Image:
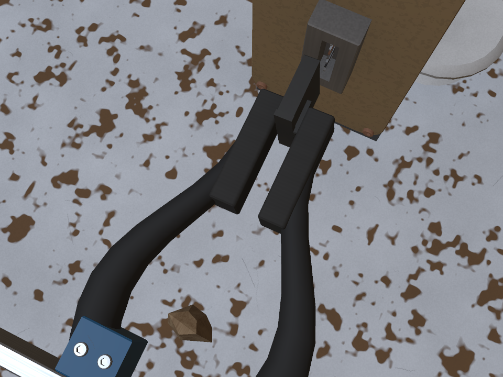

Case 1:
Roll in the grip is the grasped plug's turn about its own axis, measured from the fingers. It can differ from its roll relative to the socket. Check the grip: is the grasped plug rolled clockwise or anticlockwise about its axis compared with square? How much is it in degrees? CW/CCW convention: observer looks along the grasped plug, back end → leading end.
anticlockwise, 2°
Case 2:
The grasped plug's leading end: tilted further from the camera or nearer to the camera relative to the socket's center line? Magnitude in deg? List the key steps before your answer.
If it were straight, the grasped plug would be seen about 64° from end-on
It's seen about 66° from end-on
Its back end leans 66 - 64 = 2° further from the camera, so its leading end points nearer to the camera
Answer: nearer, 2°
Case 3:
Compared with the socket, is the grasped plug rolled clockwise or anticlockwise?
anticlockwise
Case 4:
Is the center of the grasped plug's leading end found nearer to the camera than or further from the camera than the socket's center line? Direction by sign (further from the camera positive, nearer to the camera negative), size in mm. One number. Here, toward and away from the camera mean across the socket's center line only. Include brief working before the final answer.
Leading end at [312, 74], socket at [325, 62]
Gap along the axis ≈ 7.1 mm
Pushed straight in, it lands at [321, 57]
Its miss has a component of 2.8 px nearer to the camera
Scale that way ≈ 1.44 px/mm
Offset = 2.8 / 1.44 = 1.9 mm
Answer: -1.9
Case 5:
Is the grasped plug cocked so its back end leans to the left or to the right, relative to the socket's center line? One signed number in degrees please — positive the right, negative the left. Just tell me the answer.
1
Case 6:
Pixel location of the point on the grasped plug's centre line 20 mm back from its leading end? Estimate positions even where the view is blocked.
[288, 126]
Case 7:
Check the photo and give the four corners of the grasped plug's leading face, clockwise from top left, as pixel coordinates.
[304, 54], [320, 59], [320, 92], [305, 87]
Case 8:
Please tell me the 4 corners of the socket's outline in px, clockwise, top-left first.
[321, 40], [339, 47], [329, 81], [313, 75]
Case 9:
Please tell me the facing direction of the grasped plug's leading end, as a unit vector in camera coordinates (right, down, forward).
[0.42, -0.89, 0.20]
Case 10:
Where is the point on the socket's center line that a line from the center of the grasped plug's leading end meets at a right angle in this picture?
[317, 79]
